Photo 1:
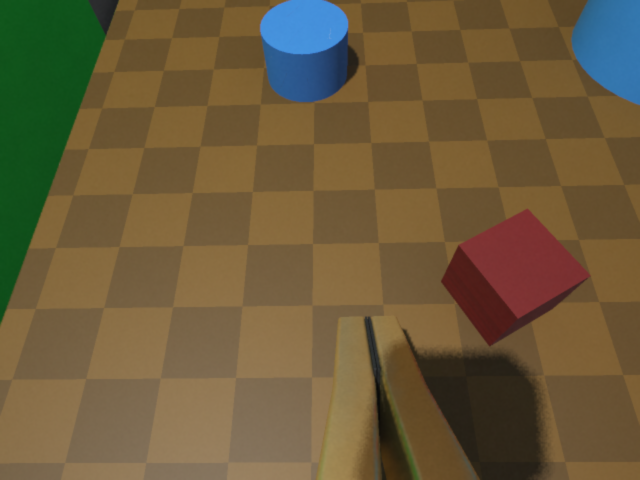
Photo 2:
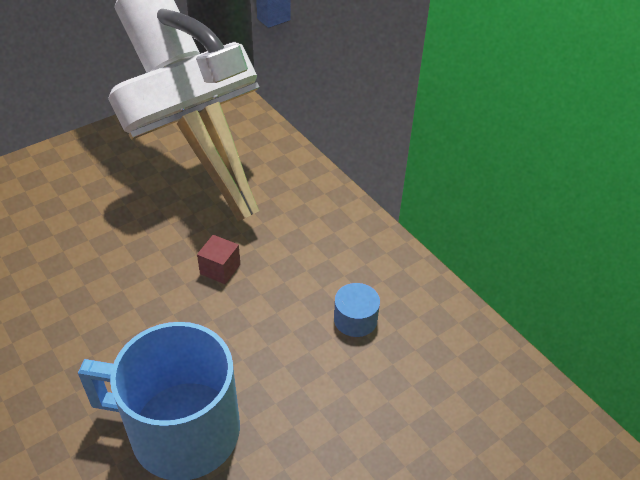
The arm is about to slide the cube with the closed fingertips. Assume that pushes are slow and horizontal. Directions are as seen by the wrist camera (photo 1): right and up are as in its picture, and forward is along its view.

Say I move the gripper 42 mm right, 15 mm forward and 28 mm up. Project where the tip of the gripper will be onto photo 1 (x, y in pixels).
[493, 251]

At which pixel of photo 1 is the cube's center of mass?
[508, 278]

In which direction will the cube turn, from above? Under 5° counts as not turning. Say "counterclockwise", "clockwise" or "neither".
clockwise
